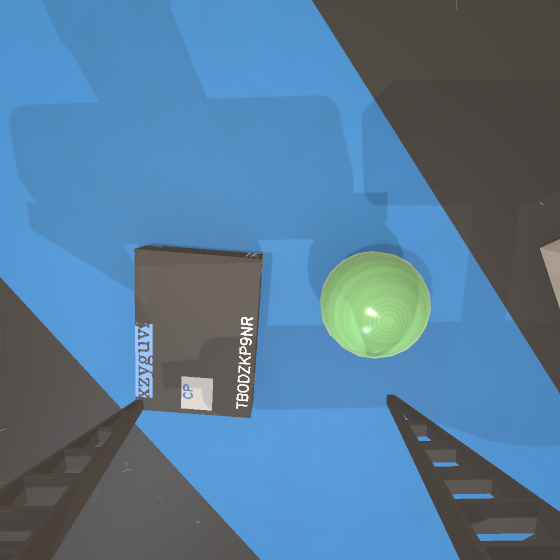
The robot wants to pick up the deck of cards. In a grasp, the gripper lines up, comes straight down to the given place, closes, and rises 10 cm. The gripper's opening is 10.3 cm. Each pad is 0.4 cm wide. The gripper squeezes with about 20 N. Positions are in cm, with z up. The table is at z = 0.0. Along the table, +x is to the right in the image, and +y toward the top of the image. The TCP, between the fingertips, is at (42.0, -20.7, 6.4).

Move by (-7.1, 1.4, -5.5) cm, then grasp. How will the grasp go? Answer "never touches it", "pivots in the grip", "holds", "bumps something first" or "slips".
bumps something first
